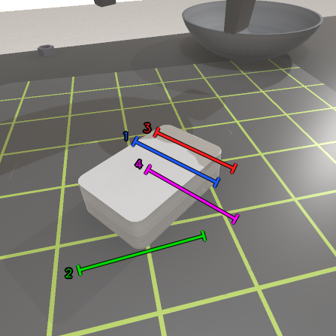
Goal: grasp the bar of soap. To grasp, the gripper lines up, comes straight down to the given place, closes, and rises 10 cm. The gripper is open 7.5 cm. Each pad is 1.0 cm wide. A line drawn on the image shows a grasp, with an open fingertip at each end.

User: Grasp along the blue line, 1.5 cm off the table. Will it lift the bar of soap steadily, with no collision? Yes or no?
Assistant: Yes
